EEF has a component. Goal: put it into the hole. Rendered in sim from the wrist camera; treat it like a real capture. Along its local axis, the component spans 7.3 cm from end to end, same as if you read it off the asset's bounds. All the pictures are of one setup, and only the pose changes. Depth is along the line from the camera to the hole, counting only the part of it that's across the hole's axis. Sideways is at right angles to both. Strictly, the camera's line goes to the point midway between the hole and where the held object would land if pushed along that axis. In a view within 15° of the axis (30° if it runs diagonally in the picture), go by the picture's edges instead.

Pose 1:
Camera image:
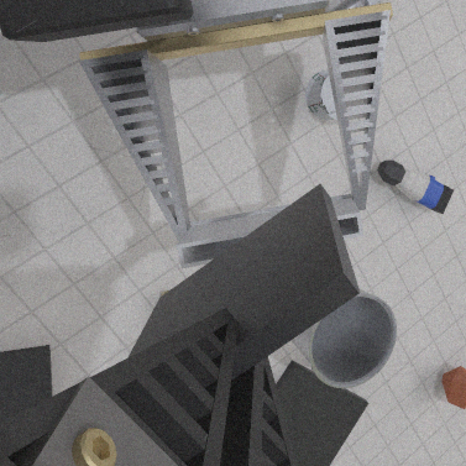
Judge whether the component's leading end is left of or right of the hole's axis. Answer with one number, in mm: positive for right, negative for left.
-7.8

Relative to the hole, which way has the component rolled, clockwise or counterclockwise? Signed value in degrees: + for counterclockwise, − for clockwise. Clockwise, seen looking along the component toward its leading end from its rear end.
26

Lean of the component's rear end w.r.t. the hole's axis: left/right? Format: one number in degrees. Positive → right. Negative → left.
1

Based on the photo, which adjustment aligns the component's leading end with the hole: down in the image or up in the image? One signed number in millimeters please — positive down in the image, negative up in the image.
3.6

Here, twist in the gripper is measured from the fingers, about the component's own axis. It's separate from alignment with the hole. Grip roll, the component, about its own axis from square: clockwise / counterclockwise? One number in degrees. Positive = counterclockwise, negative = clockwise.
0

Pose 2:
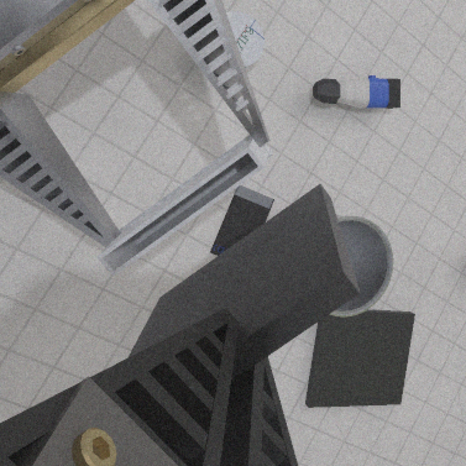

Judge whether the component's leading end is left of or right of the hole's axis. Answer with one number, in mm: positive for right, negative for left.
25.2

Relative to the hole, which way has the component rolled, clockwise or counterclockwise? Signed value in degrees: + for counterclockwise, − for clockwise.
0

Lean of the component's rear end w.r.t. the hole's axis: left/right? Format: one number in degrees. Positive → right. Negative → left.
1

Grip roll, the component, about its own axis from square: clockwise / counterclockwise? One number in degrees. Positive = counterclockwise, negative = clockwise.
0

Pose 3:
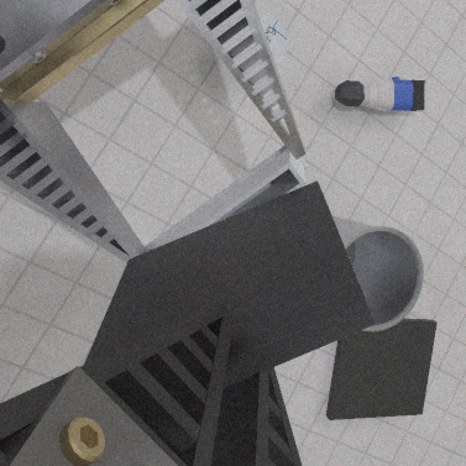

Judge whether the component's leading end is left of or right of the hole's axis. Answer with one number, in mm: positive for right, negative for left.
3.1

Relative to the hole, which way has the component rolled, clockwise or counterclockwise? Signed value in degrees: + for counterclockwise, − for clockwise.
-14

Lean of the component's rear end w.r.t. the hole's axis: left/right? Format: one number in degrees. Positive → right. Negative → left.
7

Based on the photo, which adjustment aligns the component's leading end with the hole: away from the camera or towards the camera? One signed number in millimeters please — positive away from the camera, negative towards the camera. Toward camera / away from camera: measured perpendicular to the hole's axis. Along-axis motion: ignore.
5.5

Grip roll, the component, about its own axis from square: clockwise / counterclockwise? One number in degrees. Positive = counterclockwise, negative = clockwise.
-14

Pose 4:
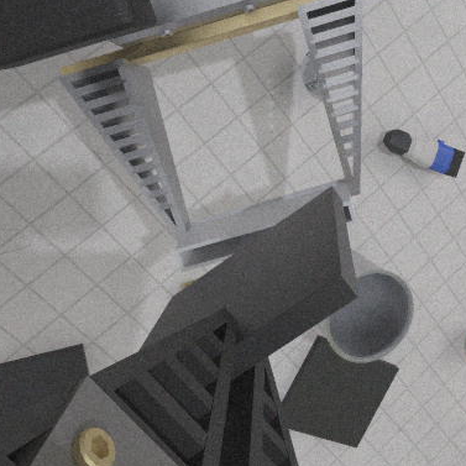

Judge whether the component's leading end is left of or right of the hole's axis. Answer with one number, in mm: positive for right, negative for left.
-1.9

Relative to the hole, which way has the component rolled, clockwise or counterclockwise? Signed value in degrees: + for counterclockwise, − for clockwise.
19

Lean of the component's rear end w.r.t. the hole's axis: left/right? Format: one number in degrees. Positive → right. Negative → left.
0

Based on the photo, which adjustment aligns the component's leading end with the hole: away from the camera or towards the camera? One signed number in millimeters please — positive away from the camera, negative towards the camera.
3.3

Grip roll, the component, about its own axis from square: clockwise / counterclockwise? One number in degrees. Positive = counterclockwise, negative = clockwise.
0
